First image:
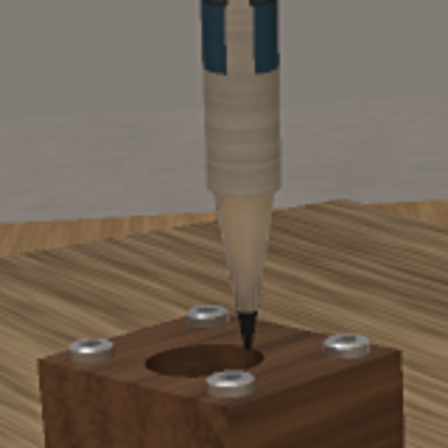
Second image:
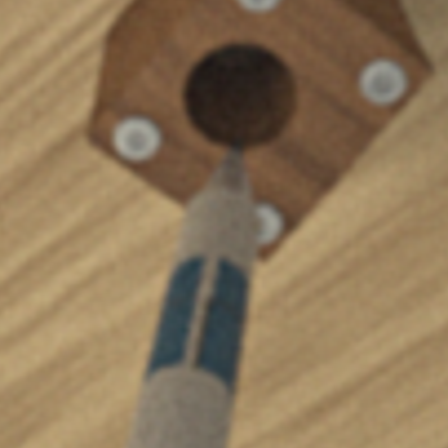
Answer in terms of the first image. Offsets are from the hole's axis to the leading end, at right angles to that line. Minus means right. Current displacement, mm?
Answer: -6.2 mm
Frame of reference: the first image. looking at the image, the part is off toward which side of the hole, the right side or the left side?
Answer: the right side
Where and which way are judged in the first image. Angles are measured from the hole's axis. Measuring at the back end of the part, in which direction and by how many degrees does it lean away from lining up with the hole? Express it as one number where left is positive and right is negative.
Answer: -2°
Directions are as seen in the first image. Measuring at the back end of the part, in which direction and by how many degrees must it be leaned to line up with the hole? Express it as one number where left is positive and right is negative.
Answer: +2°
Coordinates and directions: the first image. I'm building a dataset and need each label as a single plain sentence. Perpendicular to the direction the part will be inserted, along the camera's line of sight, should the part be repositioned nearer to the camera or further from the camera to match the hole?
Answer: It should be repositioned further from the camera.
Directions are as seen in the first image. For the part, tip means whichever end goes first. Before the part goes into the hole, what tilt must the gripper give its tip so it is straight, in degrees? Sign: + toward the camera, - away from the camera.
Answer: +7°
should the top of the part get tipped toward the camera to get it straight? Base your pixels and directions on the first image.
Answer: no
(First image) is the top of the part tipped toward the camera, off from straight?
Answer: yes
